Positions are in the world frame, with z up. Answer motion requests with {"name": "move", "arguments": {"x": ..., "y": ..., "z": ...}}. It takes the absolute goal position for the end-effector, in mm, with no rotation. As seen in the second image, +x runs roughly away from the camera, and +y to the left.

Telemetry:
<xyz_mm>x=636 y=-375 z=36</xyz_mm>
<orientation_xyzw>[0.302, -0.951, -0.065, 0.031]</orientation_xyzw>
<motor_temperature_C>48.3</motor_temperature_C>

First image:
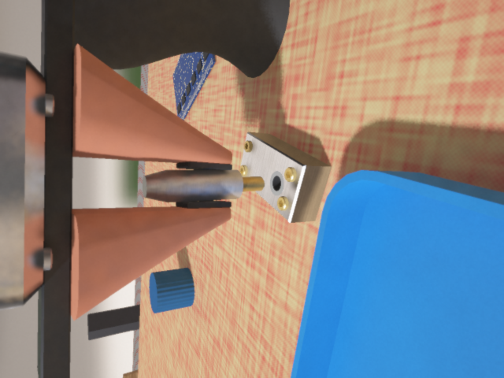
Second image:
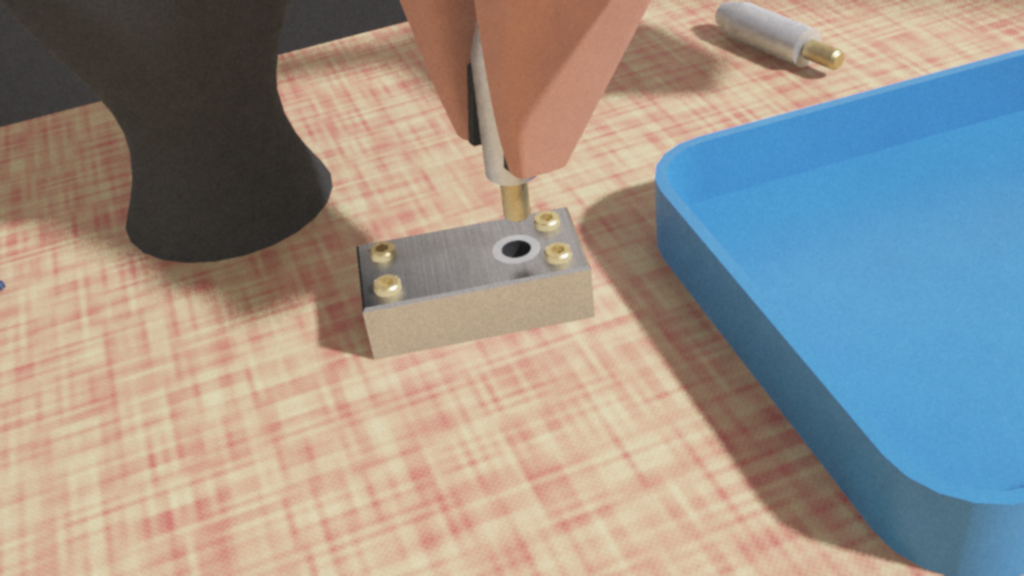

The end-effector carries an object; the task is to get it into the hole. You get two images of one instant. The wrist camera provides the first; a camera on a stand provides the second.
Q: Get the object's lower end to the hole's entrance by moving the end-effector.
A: {"name": "move", "arguments": {"x": 635, "y": -374, "z": 28}}
